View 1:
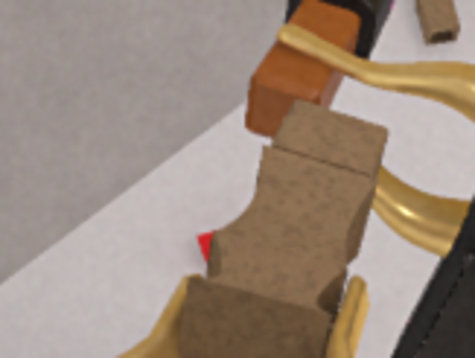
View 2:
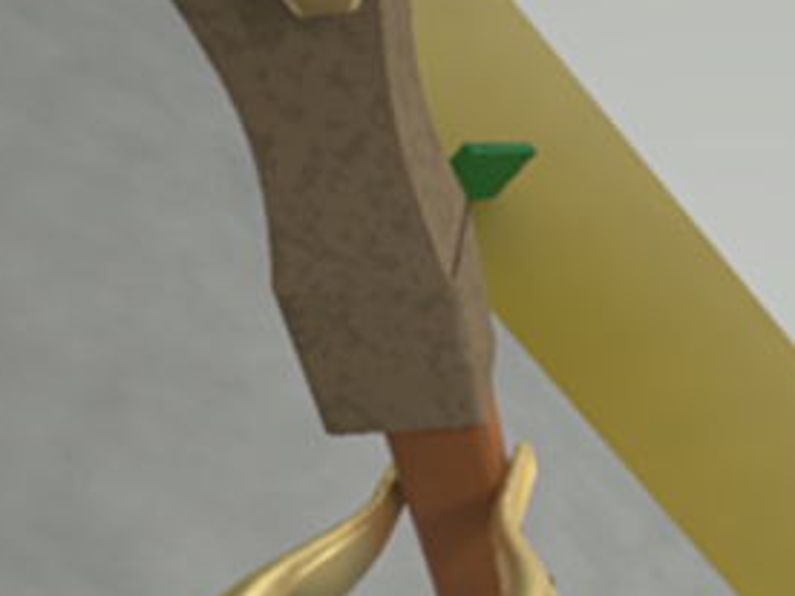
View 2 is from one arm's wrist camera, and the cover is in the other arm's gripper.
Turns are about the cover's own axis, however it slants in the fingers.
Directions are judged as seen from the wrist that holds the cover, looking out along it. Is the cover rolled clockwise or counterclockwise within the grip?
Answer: Clockwise

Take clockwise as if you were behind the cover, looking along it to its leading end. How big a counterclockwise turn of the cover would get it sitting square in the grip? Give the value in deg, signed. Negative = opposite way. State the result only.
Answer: +19
